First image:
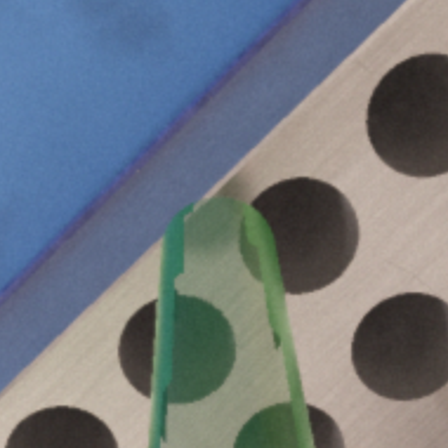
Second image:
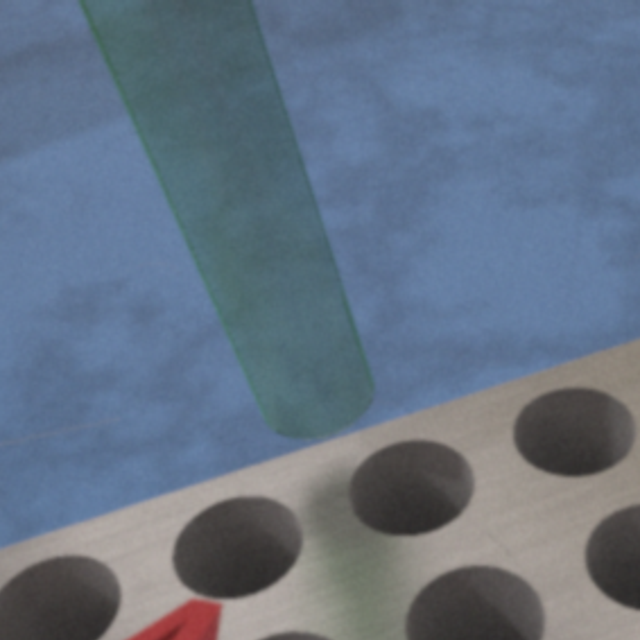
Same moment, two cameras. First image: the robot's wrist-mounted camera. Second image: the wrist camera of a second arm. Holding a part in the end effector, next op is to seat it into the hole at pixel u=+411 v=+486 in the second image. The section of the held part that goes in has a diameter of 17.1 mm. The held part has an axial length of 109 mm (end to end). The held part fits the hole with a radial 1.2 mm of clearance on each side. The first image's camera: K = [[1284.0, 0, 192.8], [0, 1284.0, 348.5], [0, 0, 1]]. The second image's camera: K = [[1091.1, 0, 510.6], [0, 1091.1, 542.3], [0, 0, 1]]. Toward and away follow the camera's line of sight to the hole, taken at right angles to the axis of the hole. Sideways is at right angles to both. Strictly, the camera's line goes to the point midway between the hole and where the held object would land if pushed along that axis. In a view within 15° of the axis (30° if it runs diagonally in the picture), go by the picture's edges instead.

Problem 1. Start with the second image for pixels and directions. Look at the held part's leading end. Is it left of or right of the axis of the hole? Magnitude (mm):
left, 10 mm
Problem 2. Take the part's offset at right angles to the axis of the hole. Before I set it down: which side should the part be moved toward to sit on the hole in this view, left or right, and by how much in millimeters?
Right, 10 millimeters
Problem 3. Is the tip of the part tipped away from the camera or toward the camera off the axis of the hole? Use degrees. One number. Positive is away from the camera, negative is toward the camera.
-2
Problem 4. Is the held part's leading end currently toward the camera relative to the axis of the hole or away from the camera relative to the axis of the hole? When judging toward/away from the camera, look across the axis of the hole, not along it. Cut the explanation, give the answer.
away
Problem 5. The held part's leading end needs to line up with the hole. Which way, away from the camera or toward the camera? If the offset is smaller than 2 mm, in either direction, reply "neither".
toward
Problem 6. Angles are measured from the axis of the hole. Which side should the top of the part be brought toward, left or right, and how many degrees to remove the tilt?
Right, 4°
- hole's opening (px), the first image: (299, 236)
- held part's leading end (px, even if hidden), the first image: (218, 250)
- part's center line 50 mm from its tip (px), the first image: (226, 390)
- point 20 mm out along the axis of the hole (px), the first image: (320, 276)
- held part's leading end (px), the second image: (320, 401)
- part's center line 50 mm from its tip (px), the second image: (199, 85)
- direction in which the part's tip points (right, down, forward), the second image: [0.14, 0.62, 0.78]
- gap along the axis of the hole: 12 mm
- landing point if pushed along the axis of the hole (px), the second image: (335, 456)
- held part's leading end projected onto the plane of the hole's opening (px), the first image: (210, 227)
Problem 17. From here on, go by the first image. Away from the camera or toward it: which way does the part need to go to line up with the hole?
away
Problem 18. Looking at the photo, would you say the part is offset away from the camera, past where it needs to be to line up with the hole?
No
